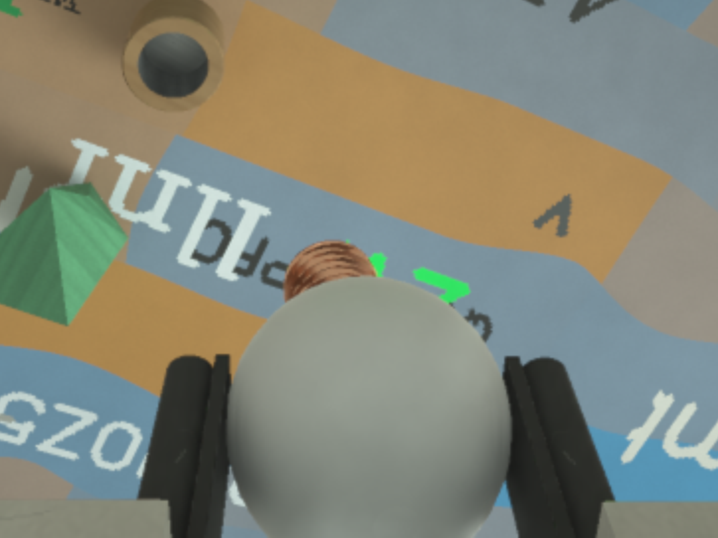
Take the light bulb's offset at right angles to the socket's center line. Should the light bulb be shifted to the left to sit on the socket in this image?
Yes
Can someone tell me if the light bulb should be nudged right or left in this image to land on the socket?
It should be nudged left.
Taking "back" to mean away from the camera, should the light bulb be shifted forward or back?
forward
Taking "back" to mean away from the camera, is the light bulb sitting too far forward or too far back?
too far back
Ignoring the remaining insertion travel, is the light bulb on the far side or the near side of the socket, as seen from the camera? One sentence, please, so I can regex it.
It is on the far side.
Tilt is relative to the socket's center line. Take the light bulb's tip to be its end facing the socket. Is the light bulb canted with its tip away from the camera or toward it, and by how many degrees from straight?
Tip away from the camera, 5°
